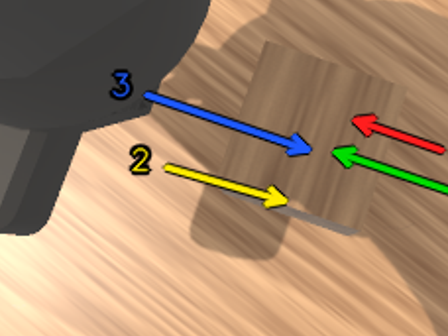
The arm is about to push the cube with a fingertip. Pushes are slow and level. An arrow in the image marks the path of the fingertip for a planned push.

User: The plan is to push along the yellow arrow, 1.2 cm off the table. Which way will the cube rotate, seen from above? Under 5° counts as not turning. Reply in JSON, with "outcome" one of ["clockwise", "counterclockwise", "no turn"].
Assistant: {"outcome": "counterclockwise"}

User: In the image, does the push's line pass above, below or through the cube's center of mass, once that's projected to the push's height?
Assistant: Below it

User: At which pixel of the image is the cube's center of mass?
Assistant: (309, 144)

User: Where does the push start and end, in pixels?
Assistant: From (167, 167) to (283, 200)
